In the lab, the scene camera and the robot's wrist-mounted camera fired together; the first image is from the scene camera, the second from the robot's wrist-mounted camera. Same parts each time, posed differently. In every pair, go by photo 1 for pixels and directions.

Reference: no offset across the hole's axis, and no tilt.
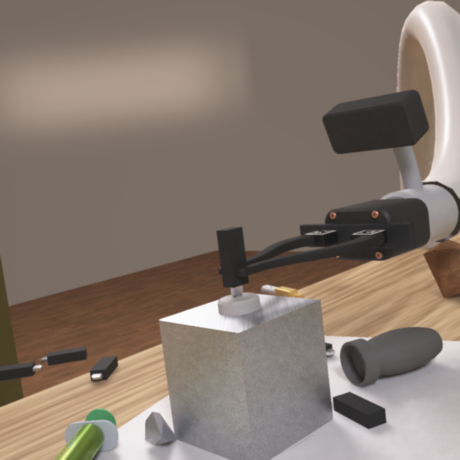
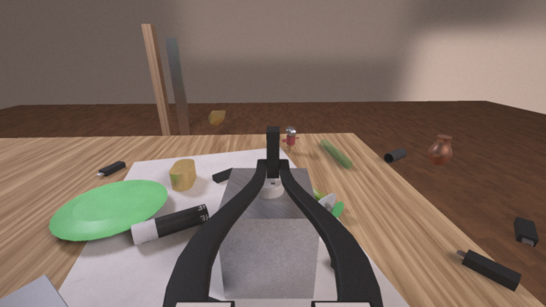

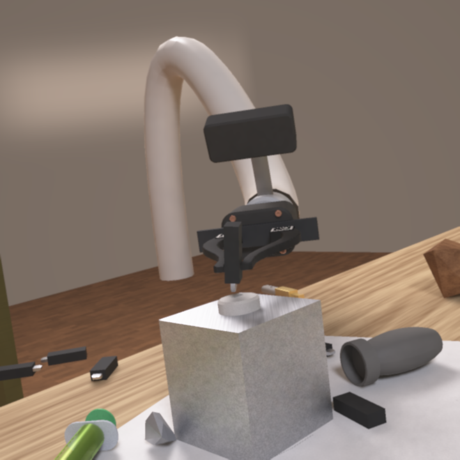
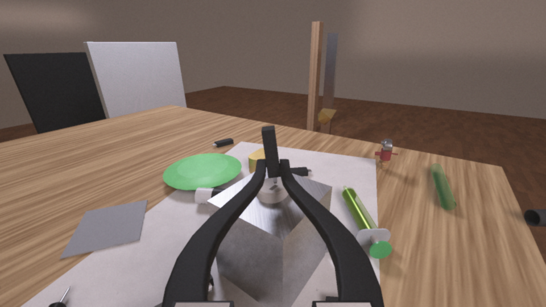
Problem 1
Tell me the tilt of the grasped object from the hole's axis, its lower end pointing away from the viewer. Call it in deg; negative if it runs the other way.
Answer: +6.9

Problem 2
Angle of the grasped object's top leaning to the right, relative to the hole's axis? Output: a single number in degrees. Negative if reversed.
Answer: +5.6

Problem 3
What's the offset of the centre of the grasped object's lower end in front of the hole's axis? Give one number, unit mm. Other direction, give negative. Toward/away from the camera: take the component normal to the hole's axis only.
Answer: +1.2

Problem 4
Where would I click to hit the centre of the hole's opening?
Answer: (237, 295)

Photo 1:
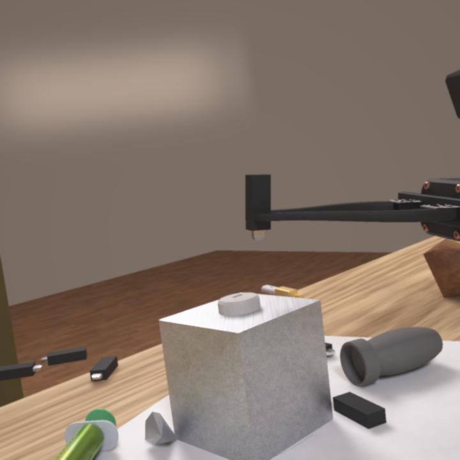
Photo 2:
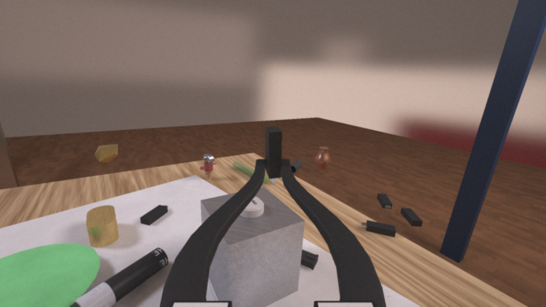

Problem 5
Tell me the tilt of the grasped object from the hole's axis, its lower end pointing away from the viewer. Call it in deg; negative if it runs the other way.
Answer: +1.2

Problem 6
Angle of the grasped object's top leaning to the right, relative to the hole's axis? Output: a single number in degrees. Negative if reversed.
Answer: +6.4

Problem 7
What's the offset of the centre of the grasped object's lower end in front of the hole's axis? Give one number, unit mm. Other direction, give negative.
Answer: -18.0

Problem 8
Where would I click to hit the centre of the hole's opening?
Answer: (237, 295)
